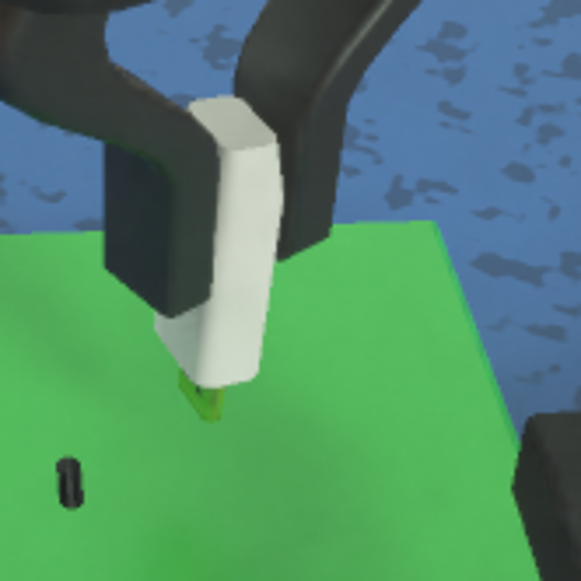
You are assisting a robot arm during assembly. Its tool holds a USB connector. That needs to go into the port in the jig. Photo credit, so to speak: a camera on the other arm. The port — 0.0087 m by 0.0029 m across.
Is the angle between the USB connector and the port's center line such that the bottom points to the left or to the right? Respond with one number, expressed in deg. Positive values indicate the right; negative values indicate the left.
-2
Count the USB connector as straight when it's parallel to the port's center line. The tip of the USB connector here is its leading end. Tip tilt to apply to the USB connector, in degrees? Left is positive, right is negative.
-2°
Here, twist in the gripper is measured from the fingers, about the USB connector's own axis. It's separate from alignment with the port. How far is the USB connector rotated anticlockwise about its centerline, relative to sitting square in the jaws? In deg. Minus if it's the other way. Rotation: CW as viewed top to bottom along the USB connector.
-15
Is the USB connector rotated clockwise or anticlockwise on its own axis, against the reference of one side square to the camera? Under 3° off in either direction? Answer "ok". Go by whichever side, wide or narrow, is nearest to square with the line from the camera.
Anticlockwise
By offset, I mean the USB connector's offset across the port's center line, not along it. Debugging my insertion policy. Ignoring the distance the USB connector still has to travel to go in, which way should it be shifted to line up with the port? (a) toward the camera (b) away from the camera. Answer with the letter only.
a
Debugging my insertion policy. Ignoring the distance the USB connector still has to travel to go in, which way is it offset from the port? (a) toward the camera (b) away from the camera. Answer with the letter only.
b
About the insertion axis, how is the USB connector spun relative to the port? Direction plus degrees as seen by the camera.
CCW 18°
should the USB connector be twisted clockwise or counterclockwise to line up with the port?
clockwise
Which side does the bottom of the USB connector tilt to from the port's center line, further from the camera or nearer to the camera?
Nearer
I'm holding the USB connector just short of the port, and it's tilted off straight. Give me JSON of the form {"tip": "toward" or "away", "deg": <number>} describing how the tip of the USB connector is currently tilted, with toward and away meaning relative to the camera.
{"tip": "toward", "deg": 3}
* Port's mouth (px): (70, 482)
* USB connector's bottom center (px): (199, 401)
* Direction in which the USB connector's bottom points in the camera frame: [-0.04, 0.74, 0.67]
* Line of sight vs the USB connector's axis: 51°
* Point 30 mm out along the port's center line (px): (70, 279)
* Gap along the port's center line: 11.7 mm
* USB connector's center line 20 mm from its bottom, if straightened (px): (211, 258)
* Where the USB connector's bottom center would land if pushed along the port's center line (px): (193, 474)
